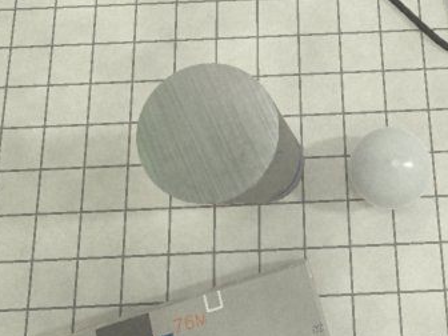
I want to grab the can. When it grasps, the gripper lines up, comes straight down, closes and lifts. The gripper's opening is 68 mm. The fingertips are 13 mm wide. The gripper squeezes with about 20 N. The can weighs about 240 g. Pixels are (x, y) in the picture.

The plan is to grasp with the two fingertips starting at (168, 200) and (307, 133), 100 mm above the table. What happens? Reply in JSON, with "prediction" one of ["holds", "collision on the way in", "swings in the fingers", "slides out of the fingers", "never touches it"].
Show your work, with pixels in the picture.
Way in: clear.
The fingers overlap it by 34 mm from their tips.
Width at the pads: 51 mm
Once gripped, the pads press on it about 15° from head-on.
Weight: about 240 g
Center of mass: (245, 152), 11 mm horizontally from the middle of where it's gripped
The pads can hold that.
Answer: {"prediction": "holds"}
